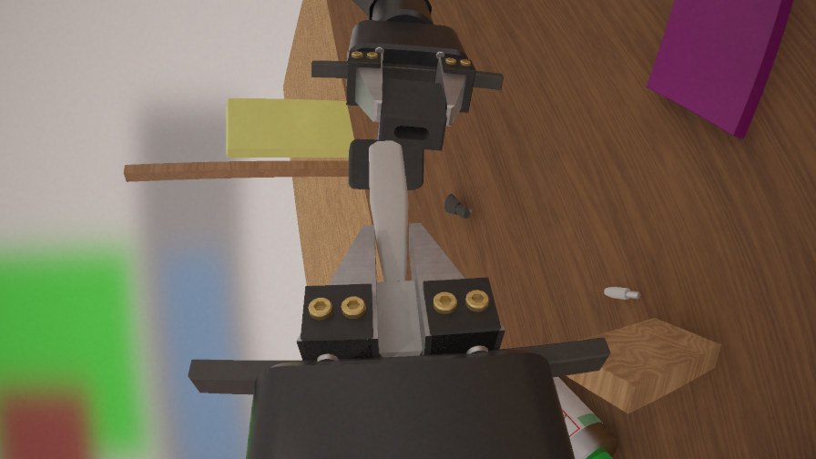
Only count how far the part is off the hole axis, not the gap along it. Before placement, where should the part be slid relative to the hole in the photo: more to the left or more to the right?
It should be slid more to the right.
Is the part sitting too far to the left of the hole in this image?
Yes
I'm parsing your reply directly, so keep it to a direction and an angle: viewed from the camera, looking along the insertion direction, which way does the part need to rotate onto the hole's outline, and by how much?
clockwise 5°
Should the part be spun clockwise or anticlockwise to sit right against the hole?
clockwise
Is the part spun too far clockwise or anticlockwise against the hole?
anticlockwise
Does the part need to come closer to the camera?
No.
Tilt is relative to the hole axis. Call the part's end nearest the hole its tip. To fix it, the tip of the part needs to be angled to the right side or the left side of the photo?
It needs to be angled to the right side.
